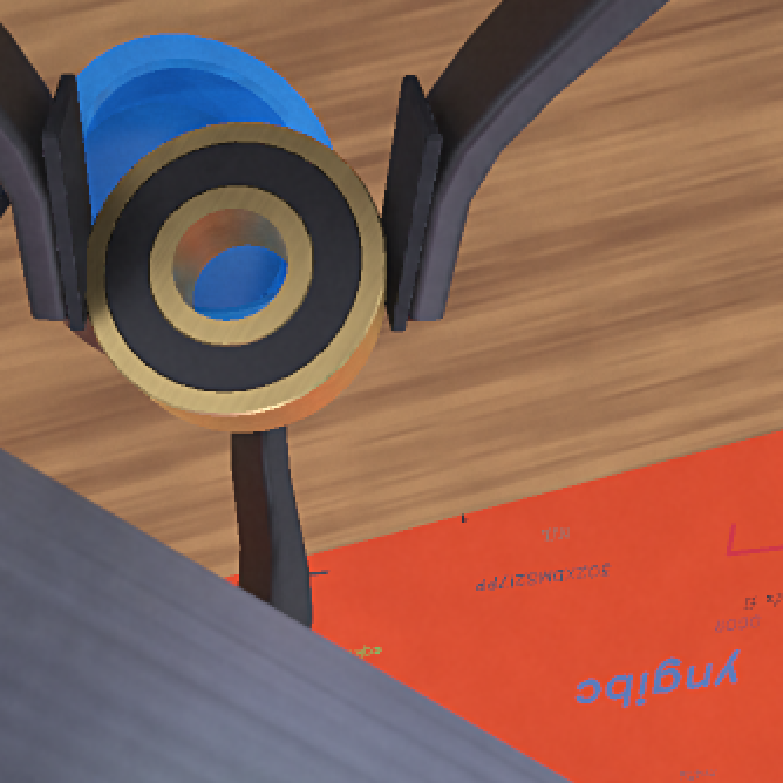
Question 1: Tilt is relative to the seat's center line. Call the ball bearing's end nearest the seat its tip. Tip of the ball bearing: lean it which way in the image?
Left
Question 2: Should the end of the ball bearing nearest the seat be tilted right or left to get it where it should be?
left
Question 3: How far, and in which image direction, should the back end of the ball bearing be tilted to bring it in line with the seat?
32° to the right
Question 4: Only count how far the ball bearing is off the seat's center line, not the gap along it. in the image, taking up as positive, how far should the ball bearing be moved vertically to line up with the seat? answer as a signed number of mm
+22.1 mm
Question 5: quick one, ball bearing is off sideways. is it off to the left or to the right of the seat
to the right
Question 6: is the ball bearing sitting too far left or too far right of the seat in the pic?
too far right
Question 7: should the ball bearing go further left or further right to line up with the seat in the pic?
further left
